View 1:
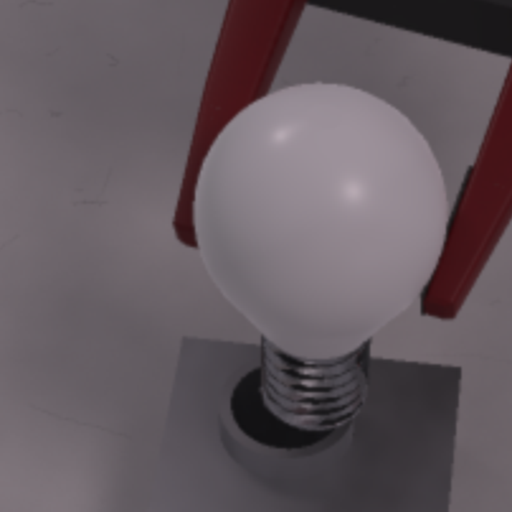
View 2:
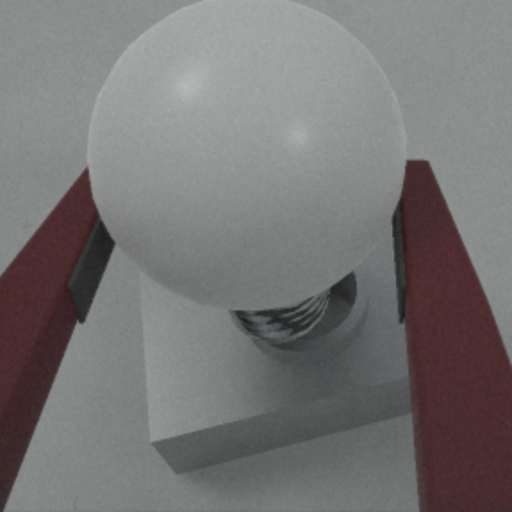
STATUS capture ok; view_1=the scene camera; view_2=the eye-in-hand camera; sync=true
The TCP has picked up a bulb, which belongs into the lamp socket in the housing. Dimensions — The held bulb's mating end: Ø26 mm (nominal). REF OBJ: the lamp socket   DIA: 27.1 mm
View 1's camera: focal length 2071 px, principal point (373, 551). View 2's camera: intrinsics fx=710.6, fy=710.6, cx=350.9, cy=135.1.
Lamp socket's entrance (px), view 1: (286, 404)
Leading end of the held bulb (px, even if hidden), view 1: (314, 392)
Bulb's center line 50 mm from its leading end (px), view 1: (319, 241)
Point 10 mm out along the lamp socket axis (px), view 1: (287, 377)
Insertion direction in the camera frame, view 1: [-0.06, 0.58, 0.81]
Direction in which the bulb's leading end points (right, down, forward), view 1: [-0.05, 0.60, 0.80]
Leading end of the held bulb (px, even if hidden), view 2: (278, 294)
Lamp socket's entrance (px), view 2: (302, 288)
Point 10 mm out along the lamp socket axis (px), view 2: (300, 269)
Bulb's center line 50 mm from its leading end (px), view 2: (256, 178)
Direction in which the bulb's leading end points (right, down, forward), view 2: [0.00, 0.61, 0.79]
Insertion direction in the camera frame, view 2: [0.02, 0.63, 0.78]
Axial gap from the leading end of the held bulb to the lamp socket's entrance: 3.3 mm
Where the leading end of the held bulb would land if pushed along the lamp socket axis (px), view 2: (279, 301)
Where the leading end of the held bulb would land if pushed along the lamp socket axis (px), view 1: (313, 401)
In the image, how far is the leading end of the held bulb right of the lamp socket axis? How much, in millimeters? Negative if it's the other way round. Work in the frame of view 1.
6.4
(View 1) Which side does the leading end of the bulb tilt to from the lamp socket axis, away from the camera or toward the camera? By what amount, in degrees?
Toward, 1 degree
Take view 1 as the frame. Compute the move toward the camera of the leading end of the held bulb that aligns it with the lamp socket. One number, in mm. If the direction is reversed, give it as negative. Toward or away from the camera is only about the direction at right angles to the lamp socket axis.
1.4
